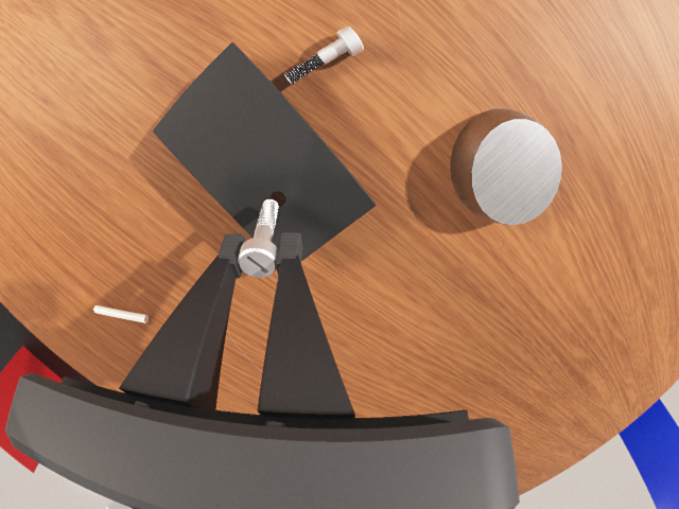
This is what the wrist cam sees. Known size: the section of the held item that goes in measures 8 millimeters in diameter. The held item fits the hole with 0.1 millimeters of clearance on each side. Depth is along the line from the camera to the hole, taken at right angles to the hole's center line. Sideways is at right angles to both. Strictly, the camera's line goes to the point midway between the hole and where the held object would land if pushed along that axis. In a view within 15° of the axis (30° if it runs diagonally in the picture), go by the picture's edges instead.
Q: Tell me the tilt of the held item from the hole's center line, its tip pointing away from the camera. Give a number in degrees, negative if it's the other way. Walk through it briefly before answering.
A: If it were straight, the held item would be seen about 22° from end-on
It's seen about 34° from end-on
Its back end leans 34 - 22 = 12° farther from the camera, so its tip points closer to the camera
Final answer: -12

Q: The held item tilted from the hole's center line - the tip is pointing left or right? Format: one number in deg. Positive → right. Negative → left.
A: -10

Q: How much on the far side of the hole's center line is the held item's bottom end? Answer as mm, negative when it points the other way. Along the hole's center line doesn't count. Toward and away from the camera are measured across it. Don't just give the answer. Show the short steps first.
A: Tip at (270, 206), hole at (277, 199)
Gap along the axis ≈ 7.7 mm
Pushed straight in, it lands at (273, 201)
Its miss has a component of 3.7 px farther from the camera
Scale that way ≈ 1.91 px/mm
Offset = 3.7 / 1.91 = 1.9 mm
Final answer: +1.9
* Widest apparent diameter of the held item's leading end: 16 px
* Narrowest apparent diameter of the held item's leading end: 13 px
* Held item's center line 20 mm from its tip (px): (264, 232)
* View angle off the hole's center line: 21 degrees
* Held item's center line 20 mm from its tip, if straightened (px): (260, 221)
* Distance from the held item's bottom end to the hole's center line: 2.3 mm
